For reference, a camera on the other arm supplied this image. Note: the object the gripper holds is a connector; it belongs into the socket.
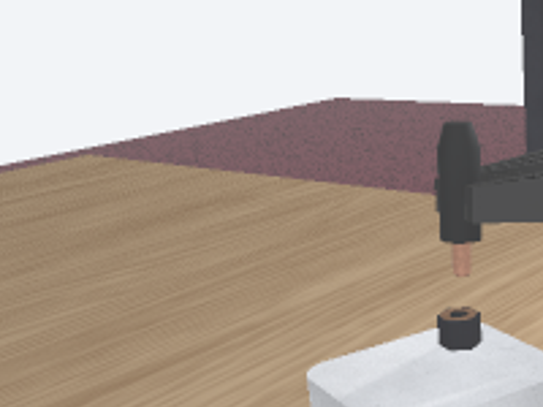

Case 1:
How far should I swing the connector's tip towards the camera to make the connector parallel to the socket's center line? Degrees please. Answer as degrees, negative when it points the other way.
-4

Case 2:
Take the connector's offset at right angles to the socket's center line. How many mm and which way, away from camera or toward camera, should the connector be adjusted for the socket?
10.0 mm toward the camera.

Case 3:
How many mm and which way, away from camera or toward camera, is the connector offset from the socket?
10.0 mm away from the camera.

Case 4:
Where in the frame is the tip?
x=462, y=275

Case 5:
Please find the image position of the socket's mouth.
x=458, y=314

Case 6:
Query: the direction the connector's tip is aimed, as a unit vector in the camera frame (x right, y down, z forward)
[0.02, 0.96, 0.29]

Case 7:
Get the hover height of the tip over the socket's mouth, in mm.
8.4

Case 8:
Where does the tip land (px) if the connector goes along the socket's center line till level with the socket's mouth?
x=463, y=301
